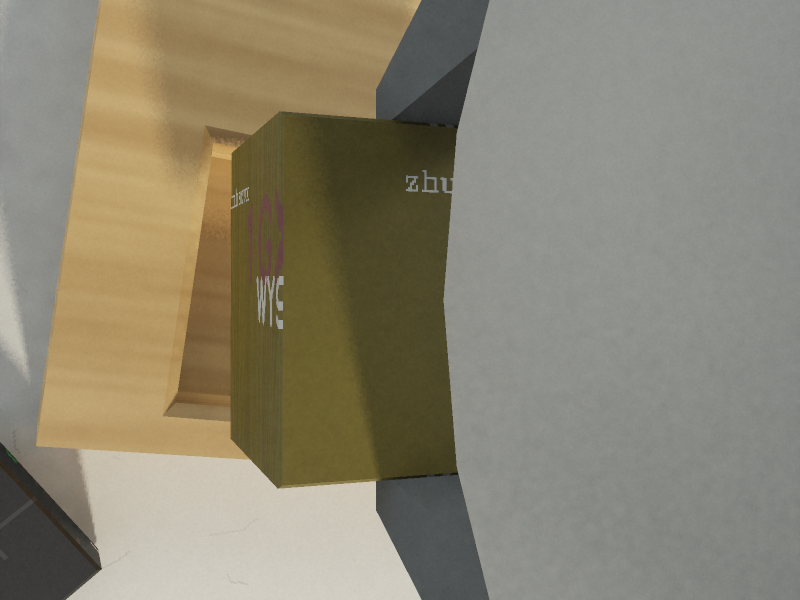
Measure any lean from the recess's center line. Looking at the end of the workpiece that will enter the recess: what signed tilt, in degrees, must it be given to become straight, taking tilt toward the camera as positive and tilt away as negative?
2°
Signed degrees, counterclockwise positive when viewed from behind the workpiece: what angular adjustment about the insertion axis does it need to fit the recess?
-8
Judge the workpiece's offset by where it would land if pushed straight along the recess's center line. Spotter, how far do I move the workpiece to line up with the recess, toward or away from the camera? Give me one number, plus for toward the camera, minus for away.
+0.7 mm
